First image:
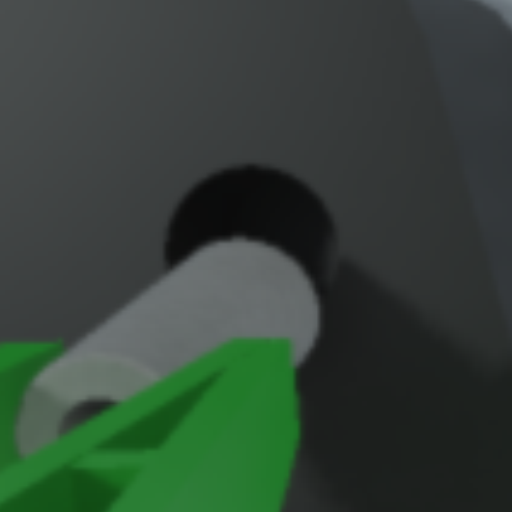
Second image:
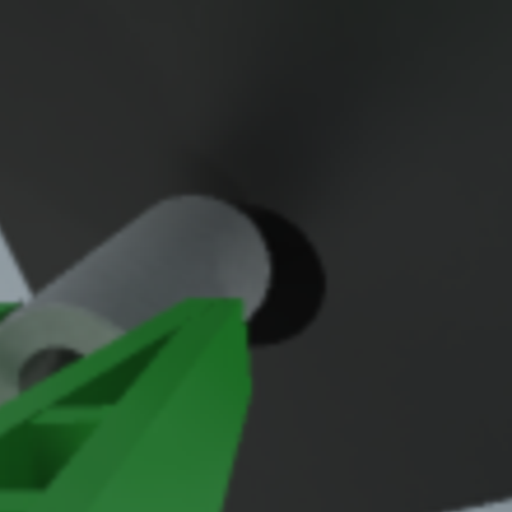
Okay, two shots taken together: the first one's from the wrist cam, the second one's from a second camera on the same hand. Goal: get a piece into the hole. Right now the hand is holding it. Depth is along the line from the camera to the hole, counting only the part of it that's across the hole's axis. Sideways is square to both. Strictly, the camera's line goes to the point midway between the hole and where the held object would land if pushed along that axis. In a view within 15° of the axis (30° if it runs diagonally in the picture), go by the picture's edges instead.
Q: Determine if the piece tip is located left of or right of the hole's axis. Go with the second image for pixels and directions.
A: Left
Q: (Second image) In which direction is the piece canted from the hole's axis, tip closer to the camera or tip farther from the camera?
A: Farther
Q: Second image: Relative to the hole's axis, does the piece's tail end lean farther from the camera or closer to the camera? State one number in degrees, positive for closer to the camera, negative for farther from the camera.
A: 11
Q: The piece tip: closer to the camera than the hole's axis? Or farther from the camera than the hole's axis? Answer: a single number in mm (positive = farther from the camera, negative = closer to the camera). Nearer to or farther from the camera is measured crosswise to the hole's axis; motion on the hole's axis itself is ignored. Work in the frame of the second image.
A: -2.2
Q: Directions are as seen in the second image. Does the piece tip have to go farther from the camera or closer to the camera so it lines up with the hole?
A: Farther
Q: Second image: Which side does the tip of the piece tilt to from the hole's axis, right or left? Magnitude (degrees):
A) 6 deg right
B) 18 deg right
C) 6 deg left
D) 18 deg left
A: A
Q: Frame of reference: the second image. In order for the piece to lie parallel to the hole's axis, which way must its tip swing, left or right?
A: Left
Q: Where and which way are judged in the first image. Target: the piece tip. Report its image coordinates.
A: (243, 312)
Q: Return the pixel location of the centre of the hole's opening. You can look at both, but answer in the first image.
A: (251, 250)
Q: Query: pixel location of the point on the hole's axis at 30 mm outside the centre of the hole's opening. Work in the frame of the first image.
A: (59, 264)
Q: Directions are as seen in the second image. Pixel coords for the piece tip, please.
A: (197, 265)
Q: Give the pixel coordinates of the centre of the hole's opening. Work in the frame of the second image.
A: (243, 275)
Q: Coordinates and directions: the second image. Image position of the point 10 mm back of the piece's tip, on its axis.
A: (139, 316)
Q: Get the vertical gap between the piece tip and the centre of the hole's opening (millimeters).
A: 4.8
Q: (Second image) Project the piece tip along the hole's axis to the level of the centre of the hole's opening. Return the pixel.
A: (221, 226)
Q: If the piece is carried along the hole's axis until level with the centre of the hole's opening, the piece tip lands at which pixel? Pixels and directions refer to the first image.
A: (267, 308)
